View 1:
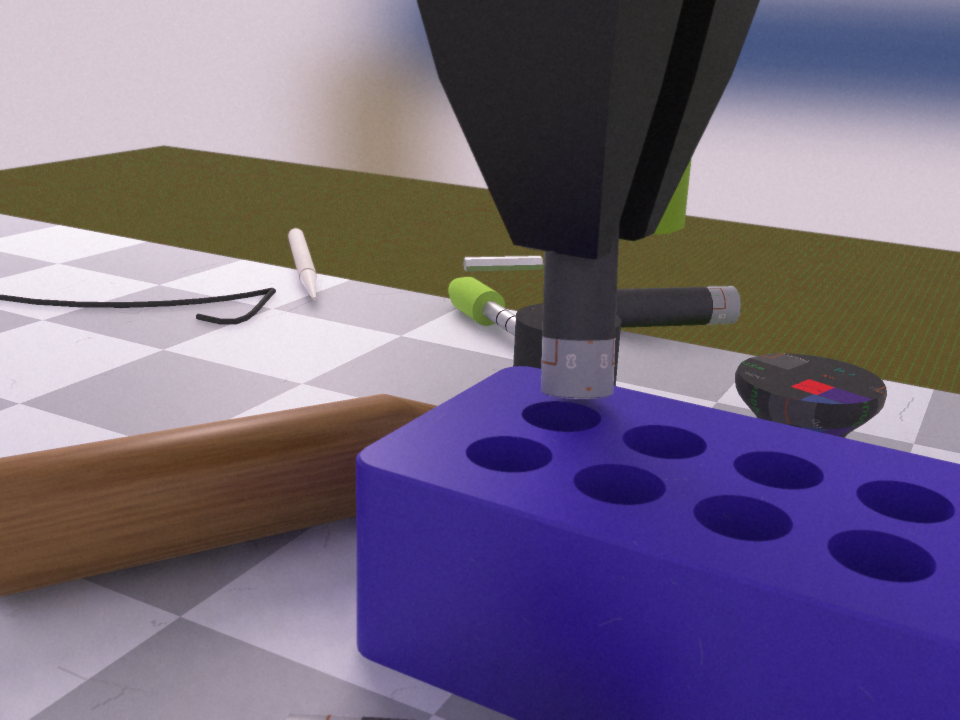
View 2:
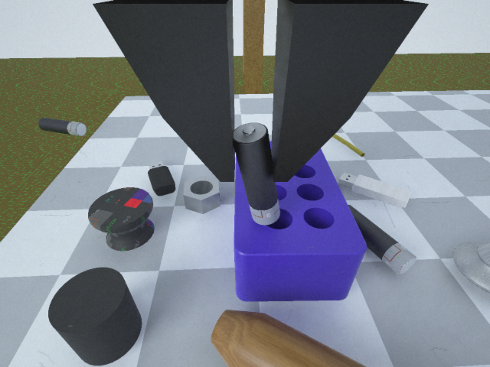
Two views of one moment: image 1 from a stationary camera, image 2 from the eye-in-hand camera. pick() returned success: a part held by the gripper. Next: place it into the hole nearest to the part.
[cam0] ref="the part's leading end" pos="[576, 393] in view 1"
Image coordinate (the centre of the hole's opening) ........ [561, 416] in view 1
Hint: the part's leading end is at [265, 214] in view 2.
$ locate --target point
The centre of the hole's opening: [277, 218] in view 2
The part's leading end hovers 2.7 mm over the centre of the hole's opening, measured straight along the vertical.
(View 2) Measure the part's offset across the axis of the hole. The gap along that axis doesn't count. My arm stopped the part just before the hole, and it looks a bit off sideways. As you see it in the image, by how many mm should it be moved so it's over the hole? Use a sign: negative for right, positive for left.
-6.0 mm
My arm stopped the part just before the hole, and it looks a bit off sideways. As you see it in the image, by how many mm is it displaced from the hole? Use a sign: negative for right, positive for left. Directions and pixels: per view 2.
+6.0 mm
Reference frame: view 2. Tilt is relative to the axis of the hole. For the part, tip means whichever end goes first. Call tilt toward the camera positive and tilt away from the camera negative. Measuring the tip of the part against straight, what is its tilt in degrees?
-9°
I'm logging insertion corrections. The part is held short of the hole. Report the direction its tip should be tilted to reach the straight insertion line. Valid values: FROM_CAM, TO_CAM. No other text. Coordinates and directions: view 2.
TO_CAM
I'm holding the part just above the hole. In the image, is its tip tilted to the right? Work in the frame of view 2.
Yes
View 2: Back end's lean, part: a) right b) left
b
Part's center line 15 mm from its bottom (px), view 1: [579, 318]
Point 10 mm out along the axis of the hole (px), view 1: [564, 367]
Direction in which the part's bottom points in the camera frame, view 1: [-0.02, 0.99, 0.12]
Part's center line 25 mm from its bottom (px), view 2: [258, 179]
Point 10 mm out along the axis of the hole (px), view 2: [279, 203]
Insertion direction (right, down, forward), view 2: [0.00, 0.80, 0.60]
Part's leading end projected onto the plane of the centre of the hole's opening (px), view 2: [265, 217]
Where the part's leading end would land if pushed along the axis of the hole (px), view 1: [575, 406]
